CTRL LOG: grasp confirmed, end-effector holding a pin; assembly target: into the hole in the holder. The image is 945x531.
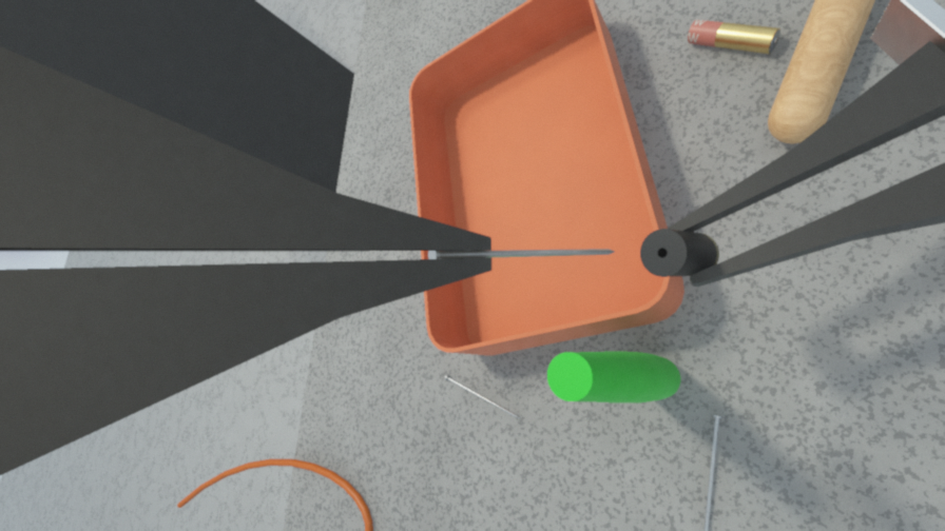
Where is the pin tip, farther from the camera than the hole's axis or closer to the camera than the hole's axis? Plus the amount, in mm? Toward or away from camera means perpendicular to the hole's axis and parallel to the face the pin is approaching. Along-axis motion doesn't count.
Farther, 7 mm
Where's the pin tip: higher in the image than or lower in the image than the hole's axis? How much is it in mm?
0 mm
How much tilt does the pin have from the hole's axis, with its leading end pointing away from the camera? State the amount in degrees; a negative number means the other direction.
-8
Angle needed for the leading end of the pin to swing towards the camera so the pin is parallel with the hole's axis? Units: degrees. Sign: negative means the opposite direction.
-8
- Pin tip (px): (614, 251)
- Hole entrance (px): (662, 252)
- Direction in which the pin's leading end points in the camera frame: [0.85, -0.02, 0.52]
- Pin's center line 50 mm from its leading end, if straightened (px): (507, 247)
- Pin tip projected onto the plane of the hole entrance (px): (644, 252)
